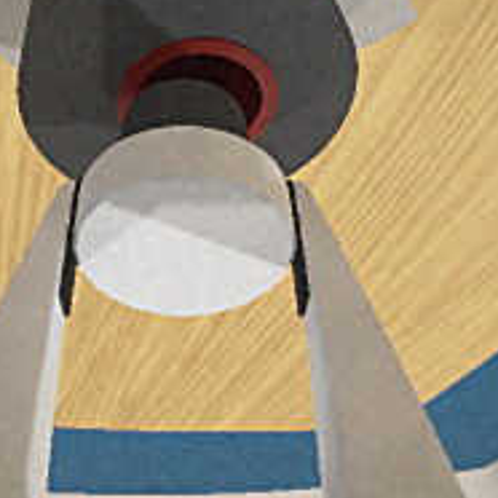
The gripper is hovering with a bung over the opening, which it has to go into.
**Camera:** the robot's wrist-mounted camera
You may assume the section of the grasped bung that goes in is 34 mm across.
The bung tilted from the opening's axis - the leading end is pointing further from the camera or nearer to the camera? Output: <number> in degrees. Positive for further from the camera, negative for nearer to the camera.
5
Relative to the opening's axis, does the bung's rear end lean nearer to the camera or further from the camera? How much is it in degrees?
Nearer, 5°
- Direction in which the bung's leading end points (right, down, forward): [0.00, -0.72, 0.70]
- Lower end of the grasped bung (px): [184, 129]
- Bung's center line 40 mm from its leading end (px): [184, 249]
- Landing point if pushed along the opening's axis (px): [181, 108]
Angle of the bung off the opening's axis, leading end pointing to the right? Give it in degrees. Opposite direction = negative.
4
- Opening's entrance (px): [197, 105]
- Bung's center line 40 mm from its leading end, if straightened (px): [199, 258]
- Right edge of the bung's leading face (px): [245, 124]
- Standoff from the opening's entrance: 7.9 mm
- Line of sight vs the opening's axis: 43°
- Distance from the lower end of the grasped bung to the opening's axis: 4.4 mm
